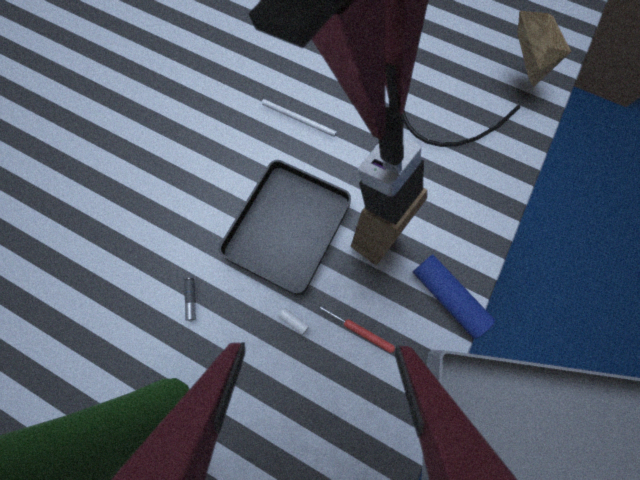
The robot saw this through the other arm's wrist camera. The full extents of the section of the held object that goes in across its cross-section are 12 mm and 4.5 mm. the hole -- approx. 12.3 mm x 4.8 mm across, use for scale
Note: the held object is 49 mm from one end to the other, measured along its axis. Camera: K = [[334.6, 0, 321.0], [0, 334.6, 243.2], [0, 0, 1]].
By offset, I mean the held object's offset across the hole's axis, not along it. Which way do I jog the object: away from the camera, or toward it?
away
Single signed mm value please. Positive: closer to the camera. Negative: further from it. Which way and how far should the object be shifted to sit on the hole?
-9.4
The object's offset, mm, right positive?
7.8 mm
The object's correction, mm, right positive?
-7.8 mm
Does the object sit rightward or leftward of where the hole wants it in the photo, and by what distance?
Rightward, 7.8 mm
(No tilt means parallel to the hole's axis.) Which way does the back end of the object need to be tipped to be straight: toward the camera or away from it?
The back end needs to be tipped away from the camera.
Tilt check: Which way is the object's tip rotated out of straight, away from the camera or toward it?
The tip is rotated 4° away from the camera.
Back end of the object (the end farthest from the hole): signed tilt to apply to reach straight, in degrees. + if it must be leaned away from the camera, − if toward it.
4°
